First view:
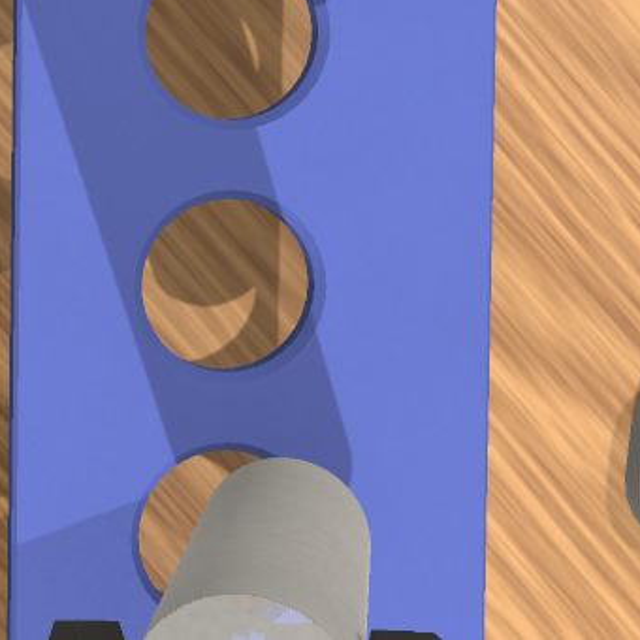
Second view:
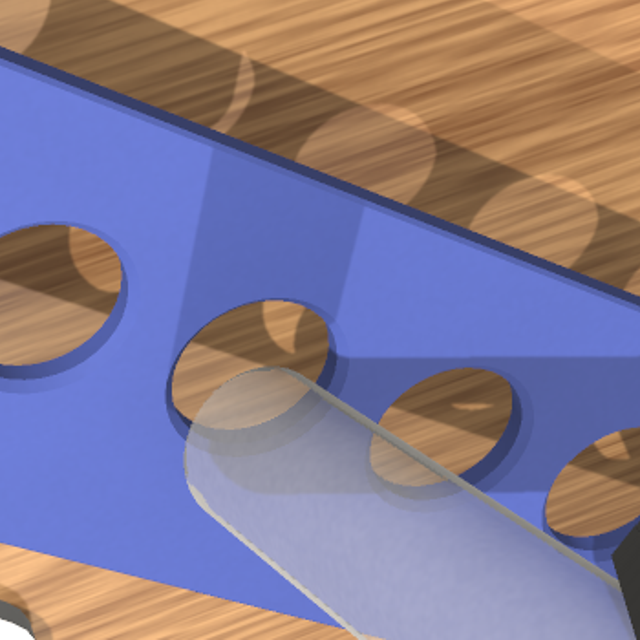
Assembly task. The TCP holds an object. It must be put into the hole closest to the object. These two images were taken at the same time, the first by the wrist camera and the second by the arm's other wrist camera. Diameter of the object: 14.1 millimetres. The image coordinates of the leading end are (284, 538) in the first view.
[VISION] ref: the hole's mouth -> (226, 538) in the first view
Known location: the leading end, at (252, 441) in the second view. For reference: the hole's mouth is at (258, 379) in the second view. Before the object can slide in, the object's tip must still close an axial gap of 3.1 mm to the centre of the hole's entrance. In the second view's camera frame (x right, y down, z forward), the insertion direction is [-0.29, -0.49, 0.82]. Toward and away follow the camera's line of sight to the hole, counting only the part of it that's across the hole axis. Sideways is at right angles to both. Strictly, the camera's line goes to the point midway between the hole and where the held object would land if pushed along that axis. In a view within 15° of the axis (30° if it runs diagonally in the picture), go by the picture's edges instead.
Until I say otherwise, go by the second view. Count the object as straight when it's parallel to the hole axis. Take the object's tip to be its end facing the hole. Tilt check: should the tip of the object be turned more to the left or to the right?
right
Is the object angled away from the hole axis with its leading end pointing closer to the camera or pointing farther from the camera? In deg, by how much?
9° farther
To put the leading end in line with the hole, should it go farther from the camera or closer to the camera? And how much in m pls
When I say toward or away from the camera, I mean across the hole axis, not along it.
0.0031 m closer
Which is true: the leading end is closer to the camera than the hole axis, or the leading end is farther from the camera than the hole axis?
Farther
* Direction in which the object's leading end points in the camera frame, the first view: [0.27, -0.01, 0.96]
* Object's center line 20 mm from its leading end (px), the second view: (378, 534)
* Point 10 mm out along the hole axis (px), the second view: (298, 451)
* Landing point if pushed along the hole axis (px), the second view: (240, 419)
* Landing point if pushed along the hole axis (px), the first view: (275, 529)
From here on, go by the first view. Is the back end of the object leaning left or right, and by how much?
Left, 18°
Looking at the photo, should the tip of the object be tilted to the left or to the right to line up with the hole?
To the left.
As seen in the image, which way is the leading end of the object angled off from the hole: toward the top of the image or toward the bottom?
bottom
